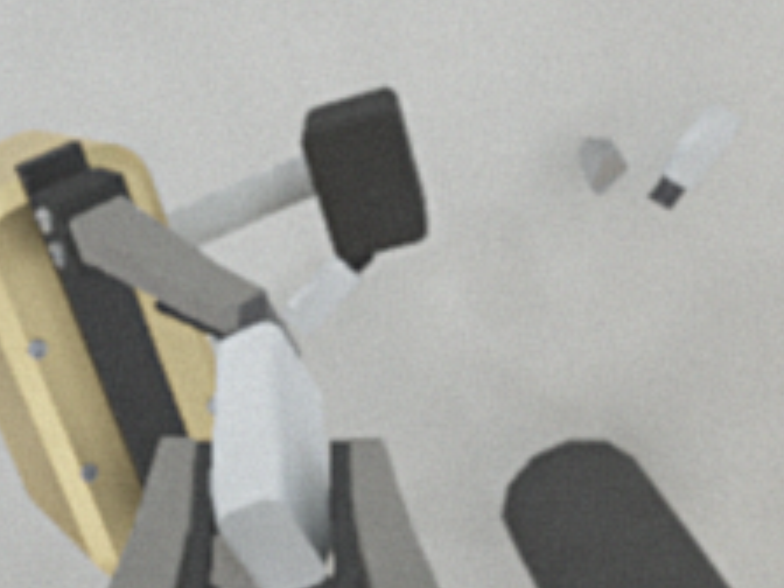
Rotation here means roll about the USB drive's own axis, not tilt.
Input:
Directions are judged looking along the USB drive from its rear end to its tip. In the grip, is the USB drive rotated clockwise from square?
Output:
No

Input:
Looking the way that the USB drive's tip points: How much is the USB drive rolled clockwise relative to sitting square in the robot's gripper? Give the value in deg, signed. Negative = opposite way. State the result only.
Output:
-27

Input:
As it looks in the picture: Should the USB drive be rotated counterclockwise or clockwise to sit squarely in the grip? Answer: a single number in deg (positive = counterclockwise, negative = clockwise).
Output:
-27

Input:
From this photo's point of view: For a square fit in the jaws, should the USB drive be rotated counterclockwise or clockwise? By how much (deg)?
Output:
Clockwise, 27°
